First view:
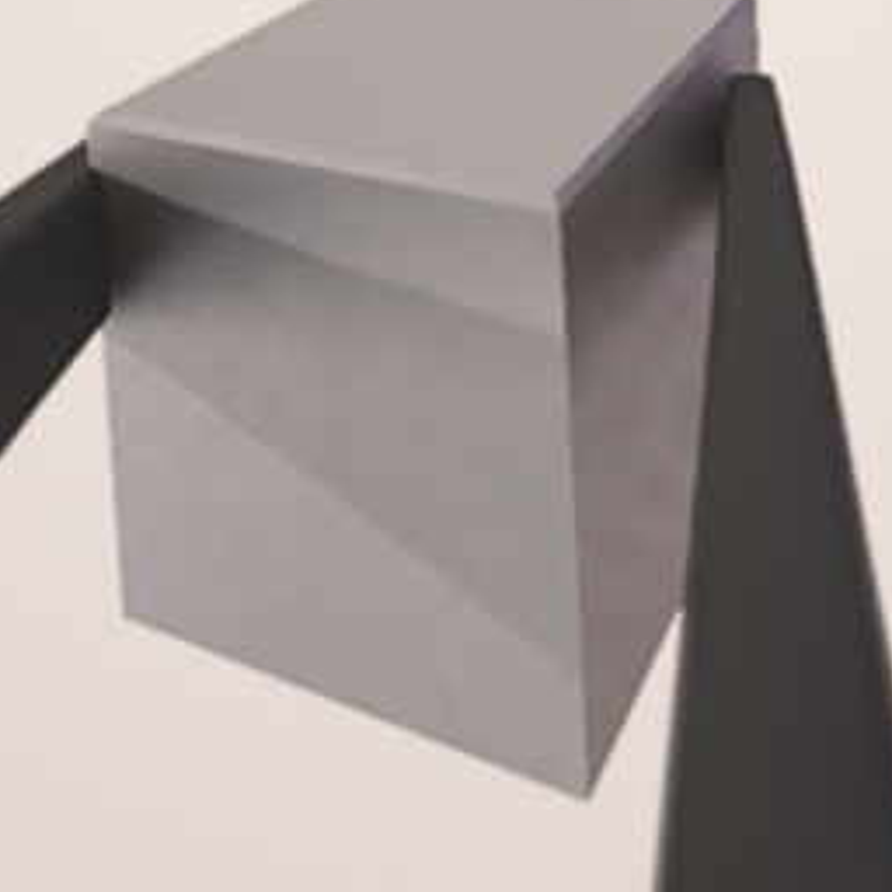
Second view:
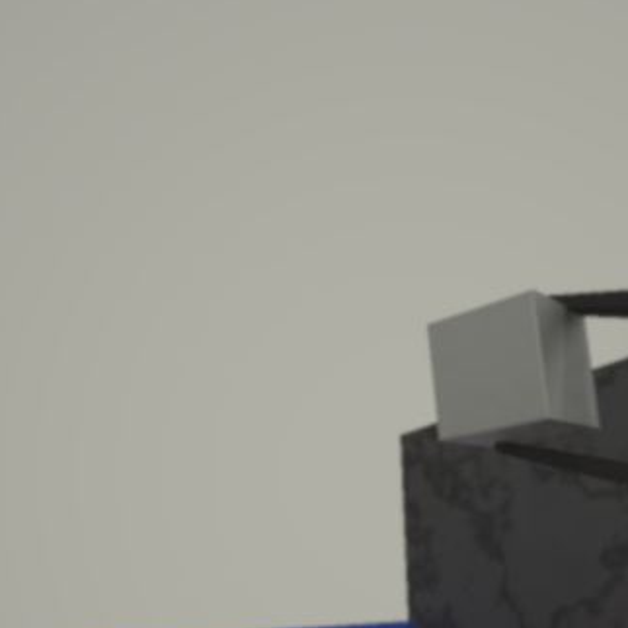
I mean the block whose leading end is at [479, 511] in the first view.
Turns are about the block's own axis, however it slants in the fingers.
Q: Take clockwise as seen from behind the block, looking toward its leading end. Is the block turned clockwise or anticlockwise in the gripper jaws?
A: Clockwise
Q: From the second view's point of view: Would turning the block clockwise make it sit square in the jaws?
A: Yes
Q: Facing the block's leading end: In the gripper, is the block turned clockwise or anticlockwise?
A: Anticlockwise
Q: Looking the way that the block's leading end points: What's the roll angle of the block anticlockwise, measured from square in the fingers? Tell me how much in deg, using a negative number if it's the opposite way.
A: -18
